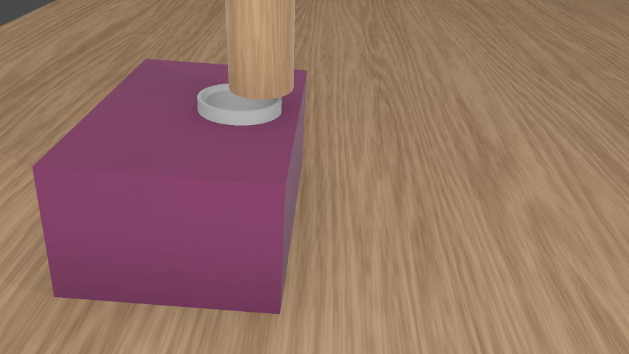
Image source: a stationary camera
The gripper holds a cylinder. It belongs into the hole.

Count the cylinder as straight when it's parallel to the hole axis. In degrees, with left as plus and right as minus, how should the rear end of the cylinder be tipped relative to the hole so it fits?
-2°
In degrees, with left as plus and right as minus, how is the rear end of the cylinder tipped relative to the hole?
+2°
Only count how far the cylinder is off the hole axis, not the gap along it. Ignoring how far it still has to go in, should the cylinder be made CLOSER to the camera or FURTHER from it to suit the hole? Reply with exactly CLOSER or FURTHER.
CLOSER
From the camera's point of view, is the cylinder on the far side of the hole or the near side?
The far side
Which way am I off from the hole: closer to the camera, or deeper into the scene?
Deeper into the scene.
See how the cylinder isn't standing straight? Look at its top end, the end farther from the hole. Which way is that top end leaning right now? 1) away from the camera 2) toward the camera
2
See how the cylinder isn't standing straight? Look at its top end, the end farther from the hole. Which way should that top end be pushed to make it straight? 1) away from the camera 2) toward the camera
1
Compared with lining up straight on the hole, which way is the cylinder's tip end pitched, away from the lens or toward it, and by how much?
Away from the lens, 3°
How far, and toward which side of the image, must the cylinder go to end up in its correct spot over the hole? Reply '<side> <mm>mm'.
left 9.4mm
